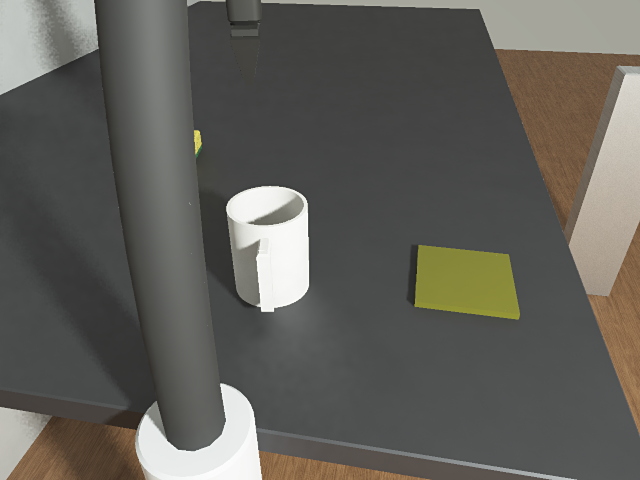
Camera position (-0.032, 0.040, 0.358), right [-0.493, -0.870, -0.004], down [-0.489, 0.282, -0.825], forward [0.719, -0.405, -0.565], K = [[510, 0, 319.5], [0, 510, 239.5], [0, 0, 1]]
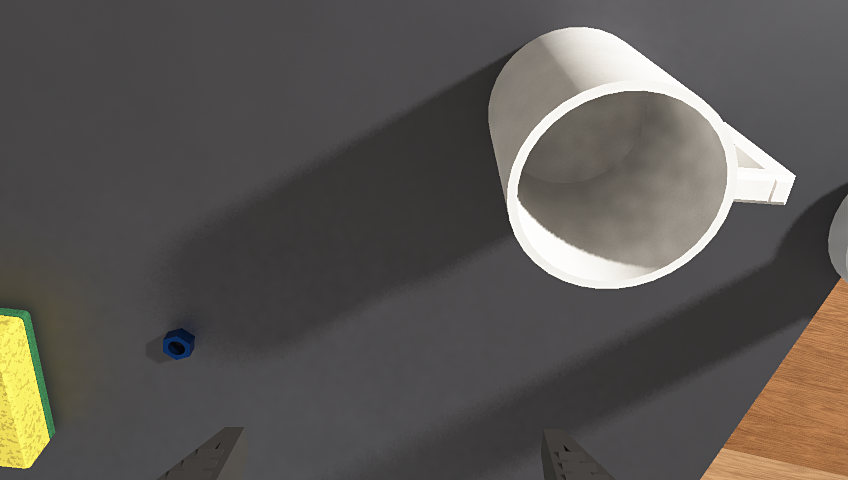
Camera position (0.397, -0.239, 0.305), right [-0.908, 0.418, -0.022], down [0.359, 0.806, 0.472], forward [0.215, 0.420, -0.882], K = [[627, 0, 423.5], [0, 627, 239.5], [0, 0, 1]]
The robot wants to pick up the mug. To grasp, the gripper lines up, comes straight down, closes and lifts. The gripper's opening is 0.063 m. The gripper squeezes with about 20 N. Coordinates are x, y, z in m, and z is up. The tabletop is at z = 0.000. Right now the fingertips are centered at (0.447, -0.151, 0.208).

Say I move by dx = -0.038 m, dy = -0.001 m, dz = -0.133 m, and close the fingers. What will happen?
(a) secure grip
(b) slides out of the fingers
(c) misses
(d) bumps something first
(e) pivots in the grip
a
